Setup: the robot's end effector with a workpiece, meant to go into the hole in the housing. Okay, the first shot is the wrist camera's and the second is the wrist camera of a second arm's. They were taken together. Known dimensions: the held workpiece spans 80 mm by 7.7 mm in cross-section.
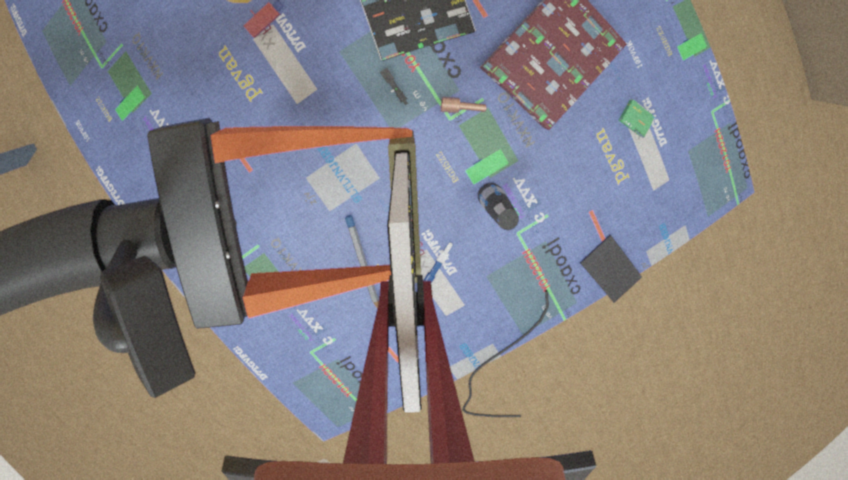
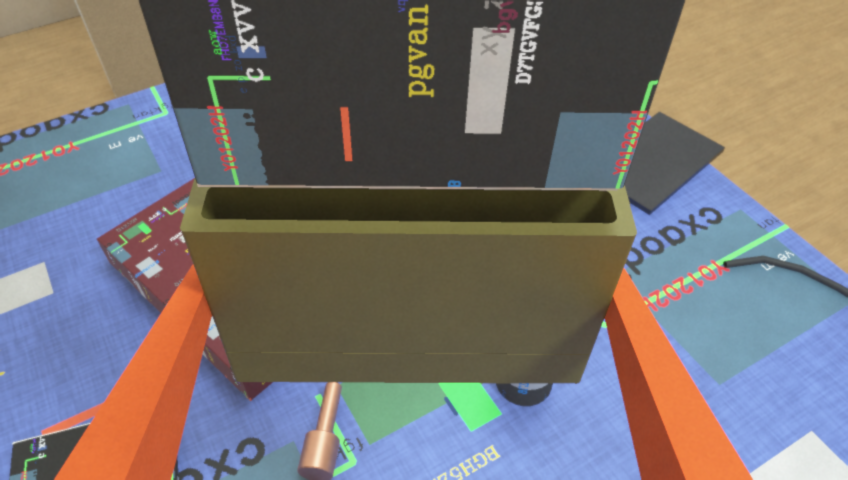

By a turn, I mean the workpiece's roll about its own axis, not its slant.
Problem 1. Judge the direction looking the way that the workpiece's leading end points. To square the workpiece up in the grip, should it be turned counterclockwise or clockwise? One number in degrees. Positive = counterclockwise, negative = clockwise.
-3
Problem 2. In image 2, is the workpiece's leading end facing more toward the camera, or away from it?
Away
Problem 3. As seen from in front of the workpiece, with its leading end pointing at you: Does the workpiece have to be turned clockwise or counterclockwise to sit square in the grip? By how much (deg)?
Counterclockwise, 3°
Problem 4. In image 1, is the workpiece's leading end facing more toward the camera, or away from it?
Away
